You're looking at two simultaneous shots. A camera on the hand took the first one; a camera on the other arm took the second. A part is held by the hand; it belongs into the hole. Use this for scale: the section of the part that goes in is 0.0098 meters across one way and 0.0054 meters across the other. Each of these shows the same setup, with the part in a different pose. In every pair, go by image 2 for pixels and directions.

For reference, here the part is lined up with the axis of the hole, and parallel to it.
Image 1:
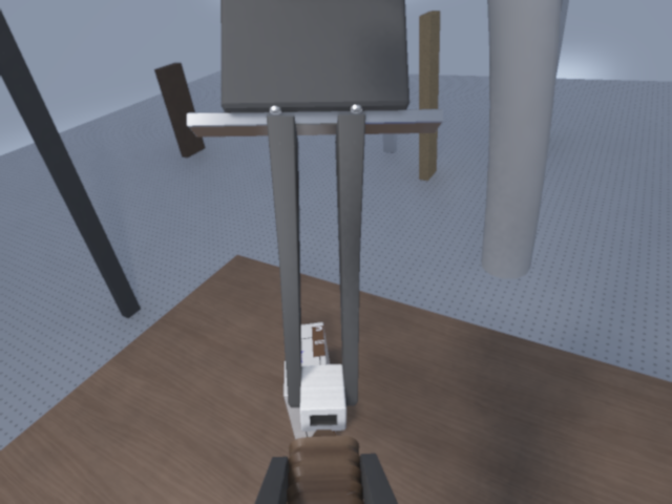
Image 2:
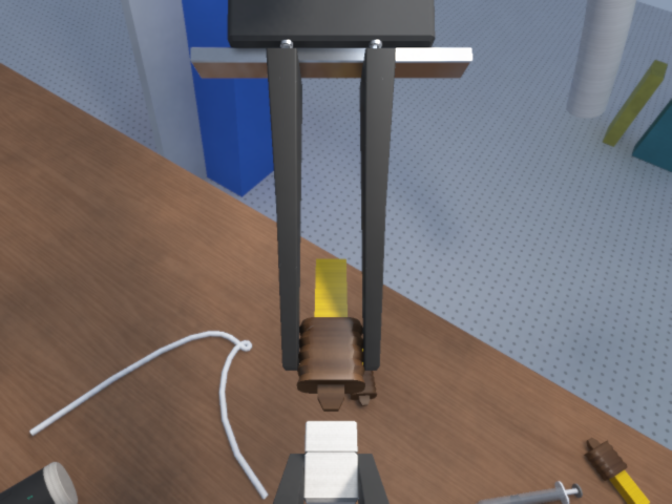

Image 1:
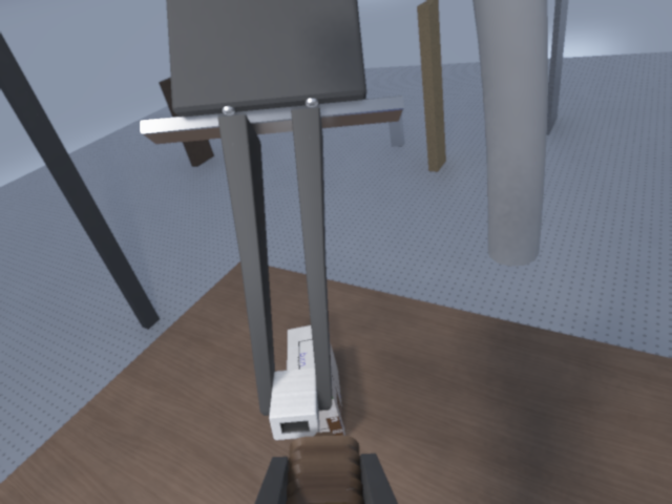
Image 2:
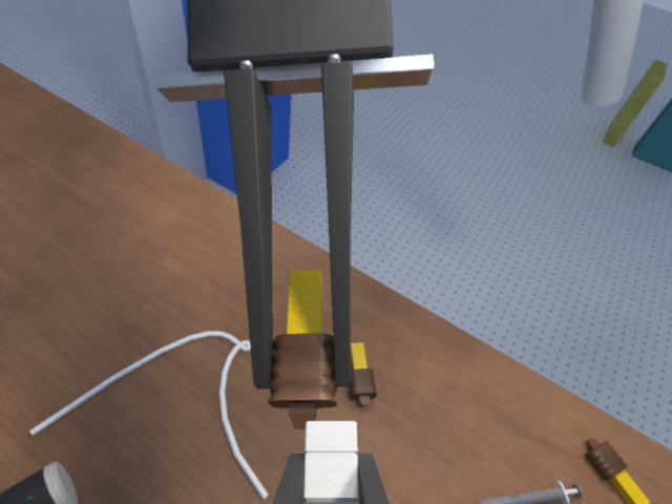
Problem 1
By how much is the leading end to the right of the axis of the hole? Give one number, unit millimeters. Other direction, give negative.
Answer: -10.3

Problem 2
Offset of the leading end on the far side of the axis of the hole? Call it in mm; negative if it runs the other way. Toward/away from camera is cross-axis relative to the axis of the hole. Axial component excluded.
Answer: 5.5

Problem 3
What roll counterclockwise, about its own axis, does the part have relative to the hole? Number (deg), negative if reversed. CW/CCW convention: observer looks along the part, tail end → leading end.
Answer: -4
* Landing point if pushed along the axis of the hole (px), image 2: [302, 429]

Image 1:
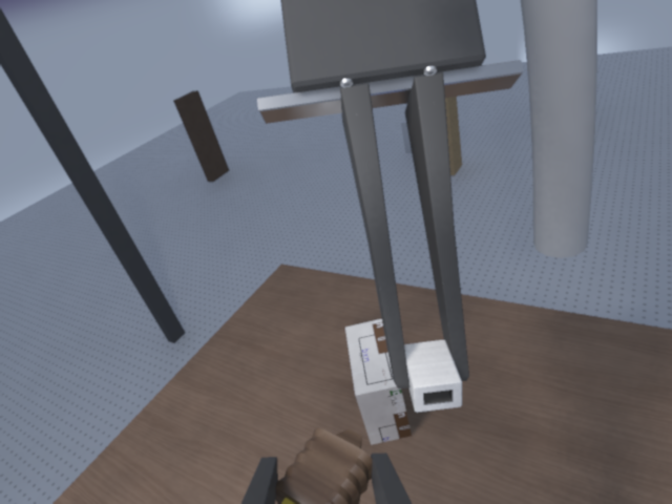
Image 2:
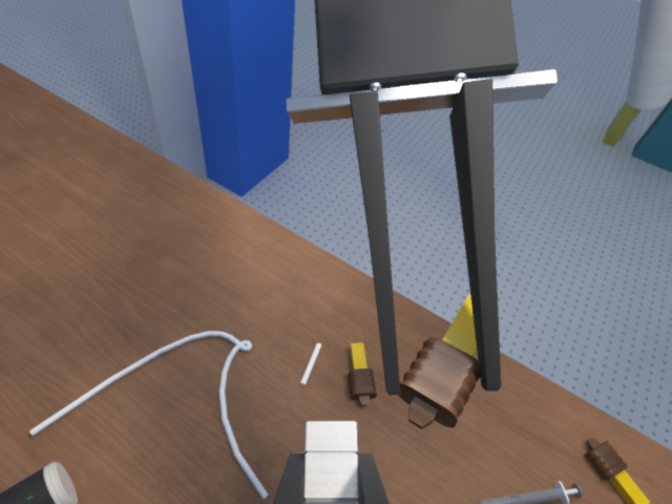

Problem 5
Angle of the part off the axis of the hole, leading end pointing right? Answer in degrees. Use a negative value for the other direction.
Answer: -34

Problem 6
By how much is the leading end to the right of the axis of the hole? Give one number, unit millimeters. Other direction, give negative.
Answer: 30.6

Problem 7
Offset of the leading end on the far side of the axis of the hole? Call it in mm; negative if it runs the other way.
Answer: 13.5

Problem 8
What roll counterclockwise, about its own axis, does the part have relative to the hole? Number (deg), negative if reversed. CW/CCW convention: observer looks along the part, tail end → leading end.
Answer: -5
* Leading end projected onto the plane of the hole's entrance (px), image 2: [416, 432]
